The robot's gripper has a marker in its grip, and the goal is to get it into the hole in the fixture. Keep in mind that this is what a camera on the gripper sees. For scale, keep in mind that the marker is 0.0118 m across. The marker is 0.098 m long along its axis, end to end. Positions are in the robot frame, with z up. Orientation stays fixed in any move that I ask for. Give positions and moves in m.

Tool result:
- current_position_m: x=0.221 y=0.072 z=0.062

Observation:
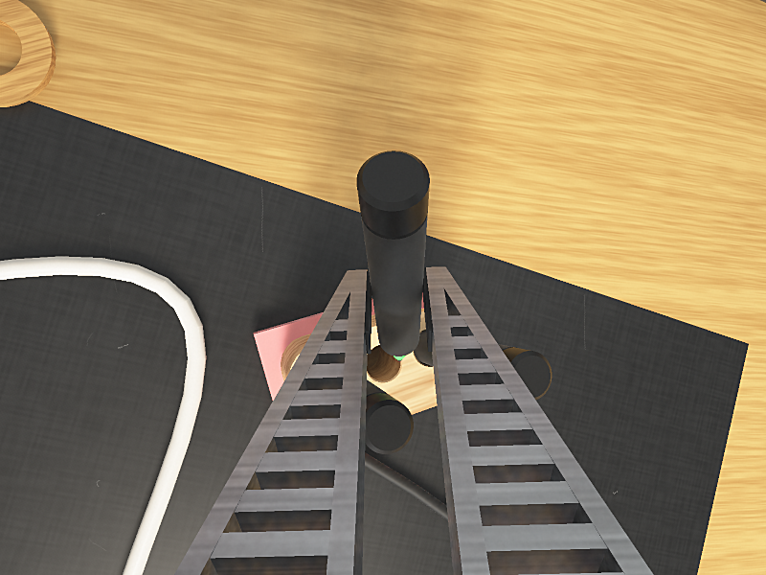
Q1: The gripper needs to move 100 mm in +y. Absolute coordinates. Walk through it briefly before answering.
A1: Now at x=0.221 y=0.072 z=0.062
Move by x=0.000 y=0.100 z=0.000
x: 0.221 + 0.000 = 0.221
y: 0.072 + 0.100 = 0.172
z: 0.062 + 0.000 = 0.062
Final answer: x=0.221 y=0.172 z=0.062
